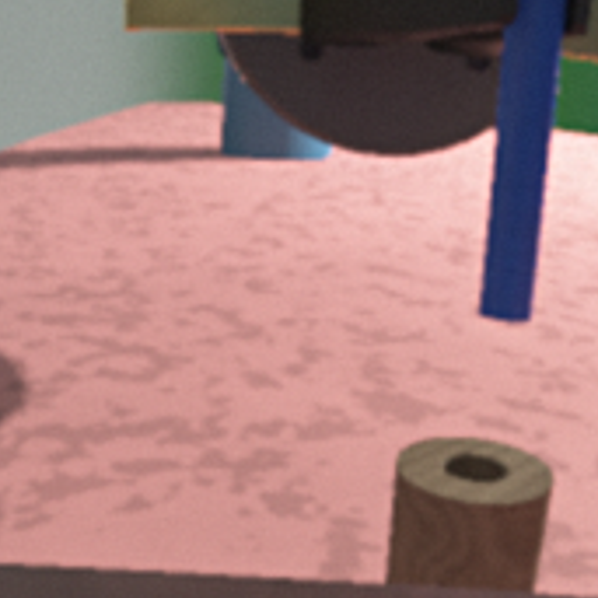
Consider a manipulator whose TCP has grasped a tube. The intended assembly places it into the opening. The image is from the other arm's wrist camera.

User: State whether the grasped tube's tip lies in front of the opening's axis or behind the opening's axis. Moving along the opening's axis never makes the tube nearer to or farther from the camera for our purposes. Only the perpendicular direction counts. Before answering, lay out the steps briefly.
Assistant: Tip at (504, 316), opening at (475, 467)
Gap along the axis ≈ 24.4 mm
Pushed straight in, it lands at (483, 480)
Its miss has a component of 12.1 px toward the viewer
Scale that way ≈ 2.82 px/mm
Offset = 12.1 / 2.82 = 4.3 mm
So: in front
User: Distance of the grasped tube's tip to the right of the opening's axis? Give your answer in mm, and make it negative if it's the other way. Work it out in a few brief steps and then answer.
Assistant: Tip at (504, 316), opening at (475, 467)
Gap along the axis ≈ 24.4 mm
Pushed straight in, it lands at (483, 480)
Its miss has a component of 9.5 px to the right
Scale that way ≈ 6.95 px/mm
Offset = 9.5 / 6.95 = 1.4 mm
So: 1.4
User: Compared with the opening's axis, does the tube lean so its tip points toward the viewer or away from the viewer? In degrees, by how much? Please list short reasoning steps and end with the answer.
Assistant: If it were straight, the tube would be seen about 75° from end-on
It's seen about 77° from end-on
Its back end leans 77 - 75 = 2° away from the viewer, so its tip points toward the viewer
So: 2 degrees toward
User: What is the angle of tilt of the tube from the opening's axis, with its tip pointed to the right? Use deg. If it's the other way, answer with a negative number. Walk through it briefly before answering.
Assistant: Tip at (504, 316)
30 mm back along its center line: (527, 92)
If it were straight, that would be at (532, 93)
The difference has a component of 4.3 px to the left
At about 8.02 px/mm, that's 4.3 / 8.02 = 0.5 mm
Its back end leans asin(0.5 / 30) = 1° that way, so its tip points to the right
So: 1
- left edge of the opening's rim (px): (443, 463)
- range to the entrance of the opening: 15.2 cm
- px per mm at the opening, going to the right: 6.9
